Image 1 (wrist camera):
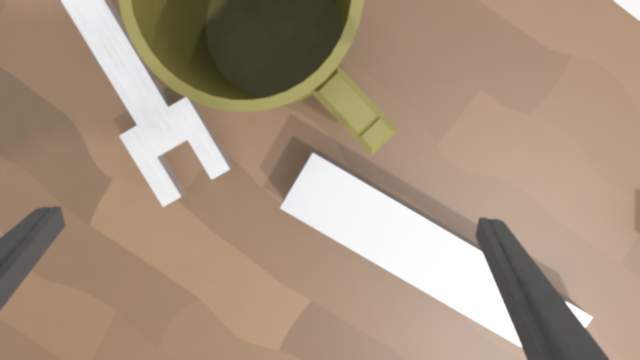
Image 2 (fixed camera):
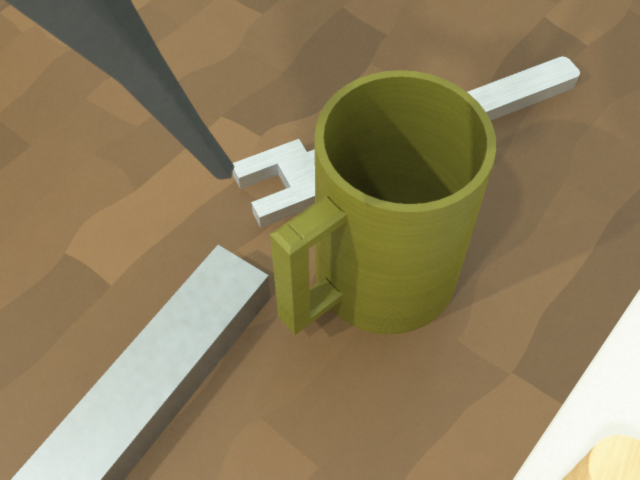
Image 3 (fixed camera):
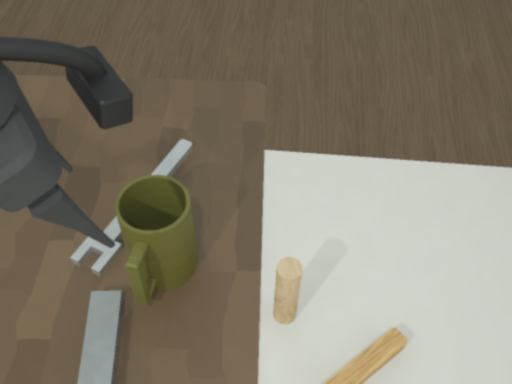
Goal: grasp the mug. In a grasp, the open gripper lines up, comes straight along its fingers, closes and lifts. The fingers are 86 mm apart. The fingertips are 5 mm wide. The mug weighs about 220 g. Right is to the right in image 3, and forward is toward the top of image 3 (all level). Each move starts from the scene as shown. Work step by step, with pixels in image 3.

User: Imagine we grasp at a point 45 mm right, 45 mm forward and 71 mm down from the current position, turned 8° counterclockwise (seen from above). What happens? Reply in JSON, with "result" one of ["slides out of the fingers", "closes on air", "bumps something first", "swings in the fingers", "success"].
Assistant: Open fingertips: (137, 187) and (187, 242)
Their height above the table: 81 mm
Way in: clear.
The fingers overlap it by 25 mm from their tips.
Width at the pads: 68 mm
Once gripped, the pads press on it head-on.
Weight: about 220 g
Center of mass: (157, 243)
The pads can hold that.
Answer: {"result": "success"}

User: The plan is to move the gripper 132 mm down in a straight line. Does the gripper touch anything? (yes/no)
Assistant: Path of the gripper's tip: (90, 205) to (118, 286)
Height above the table: 153 mm to 21 mm
Nothing is in the way.
Answer: no

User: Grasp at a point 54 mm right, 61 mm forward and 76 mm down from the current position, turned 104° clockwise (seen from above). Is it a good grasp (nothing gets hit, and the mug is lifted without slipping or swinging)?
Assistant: Open fingertips: (129, 214) and (214, 193)
Their height above the table: 77 mm
Way in: a finger hits the mug at (123, 189).
Answer: No.

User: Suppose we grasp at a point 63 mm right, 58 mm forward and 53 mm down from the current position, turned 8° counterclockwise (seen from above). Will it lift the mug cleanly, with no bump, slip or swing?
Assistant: Open fingertips: (154, 166) and (206, 219)
Their height above the table: 100 mm
Way in: clear.
The fingers overlap it by 6 mm from their tips.
They meet a corner or a slope.
That's too steep for friction to hold.
Answer: No.

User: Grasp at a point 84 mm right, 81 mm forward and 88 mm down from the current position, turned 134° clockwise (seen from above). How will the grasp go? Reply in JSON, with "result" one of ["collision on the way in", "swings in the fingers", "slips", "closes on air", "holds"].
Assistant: Open fingertips: (164, 189) and (245, 203)
Their height above the table: 64 mm
Way in: clear.
Between the pads: nothing. They close 12 mm to the side of it.
Answer: {"result": "closes on air"}

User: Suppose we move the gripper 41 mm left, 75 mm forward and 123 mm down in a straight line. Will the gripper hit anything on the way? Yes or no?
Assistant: Path of the gripper's tip: (90, 205) to (89, 220)
Height above the table: 153 mm to 29 mm
Nothing is in the way.
Answer: No

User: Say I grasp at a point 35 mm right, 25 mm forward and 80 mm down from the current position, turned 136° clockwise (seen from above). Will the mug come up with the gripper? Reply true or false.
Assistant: Open fingertips: (108, 227) and (192, 245)
Their height above the table: 73 mm
Way in: clear.
The fingers overlap it by 33 mm from their tips.
Width at the pads: 68 mm
Once gripped, the pads press on it head-on.
Weight: about 220 g
Center of mass: (157, 243)
The pads can hold that.
Answer: true

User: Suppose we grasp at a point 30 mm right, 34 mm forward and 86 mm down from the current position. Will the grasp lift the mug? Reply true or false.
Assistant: Open fingertips: (128, 202) and (166, 264)
Their height above the table: 67 mm
Way in: clear.
The fingers overlap it by 40 mm from their tips.
Width at the pads: 65 mm
Once gripped, the pads press on it about 20° from head-on.
Weight: about 220 g
Center of mass: (157, 243)
The pads can hold that.
Answer: true
